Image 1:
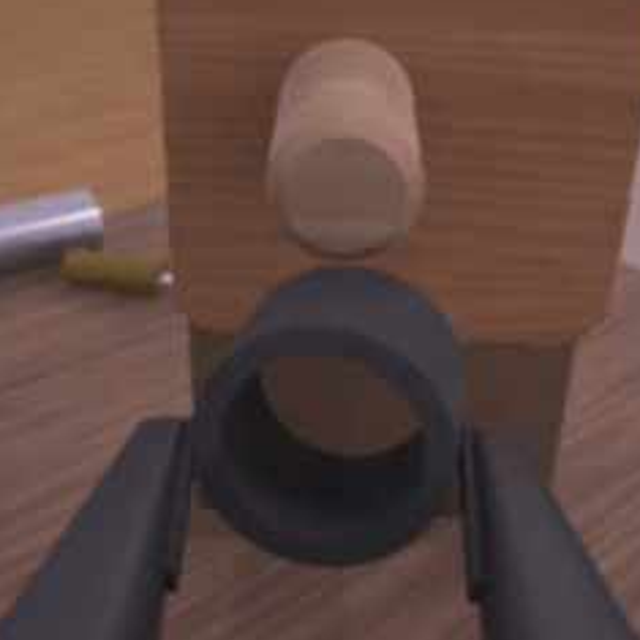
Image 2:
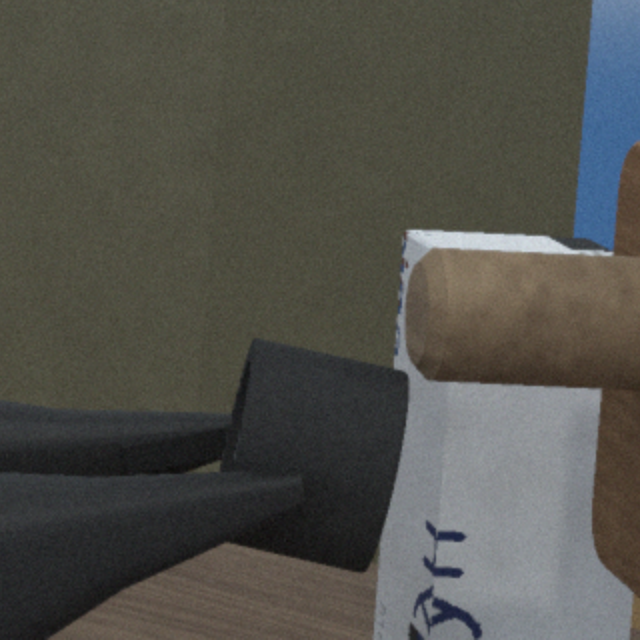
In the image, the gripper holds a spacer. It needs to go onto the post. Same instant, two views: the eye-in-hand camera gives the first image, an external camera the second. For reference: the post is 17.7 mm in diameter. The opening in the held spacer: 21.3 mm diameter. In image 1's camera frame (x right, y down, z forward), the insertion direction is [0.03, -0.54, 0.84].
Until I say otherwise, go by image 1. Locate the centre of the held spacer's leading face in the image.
(348, 375)
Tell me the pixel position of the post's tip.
(344, 196)
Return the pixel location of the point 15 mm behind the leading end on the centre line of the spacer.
(328, 429)
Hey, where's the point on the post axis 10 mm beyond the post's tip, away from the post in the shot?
(343, 235)
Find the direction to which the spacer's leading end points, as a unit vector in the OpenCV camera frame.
[0.16, -0.40, 0.90]
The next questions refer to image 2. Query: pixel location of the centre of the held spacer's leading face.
(384, 472)
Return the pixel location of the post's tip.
(416, 313)
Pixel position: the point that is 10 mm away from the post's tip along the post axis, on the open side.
(341, 309)
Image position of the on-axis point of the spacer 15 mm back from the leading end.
(273, 447)
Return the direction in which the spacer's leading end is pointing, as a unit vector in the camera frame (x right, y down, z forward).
[0.97, 0.22, -0.08]
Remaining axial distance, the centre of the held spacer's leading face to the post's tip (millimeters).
2.9 mm
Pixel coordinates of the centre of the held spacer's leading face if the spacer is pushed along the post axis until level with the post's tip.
(406, 473)
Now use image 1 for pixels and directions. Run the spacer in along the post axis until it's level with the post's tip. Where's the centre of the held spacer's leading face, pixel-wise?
(348, 362)
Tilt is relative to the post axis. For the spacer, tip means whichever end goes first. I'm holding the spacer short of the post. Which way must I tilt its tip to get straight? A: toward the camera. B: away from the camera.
A
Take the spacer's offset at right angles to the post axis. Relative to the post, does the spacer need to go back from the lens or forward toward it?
Forward toward the lens, 21.3 mm.
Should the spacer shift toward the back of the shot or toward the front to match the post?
Toward the front
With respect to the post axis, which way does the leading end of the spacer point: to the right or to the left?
Right
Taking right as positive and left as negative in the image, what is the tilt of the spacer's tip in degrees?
8°
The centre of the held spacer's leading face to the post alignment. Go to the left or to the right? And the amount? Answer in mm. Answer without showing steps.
0.8 mm left
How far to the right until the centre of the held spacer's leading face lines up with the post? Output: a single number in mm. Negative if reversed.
-0.8
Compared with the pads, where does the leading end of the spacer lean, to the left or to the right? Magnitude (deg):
8° right
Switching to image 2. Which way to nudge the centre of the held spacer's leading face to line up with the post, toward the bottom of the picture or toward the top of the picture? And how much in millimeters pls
21.1 mm up
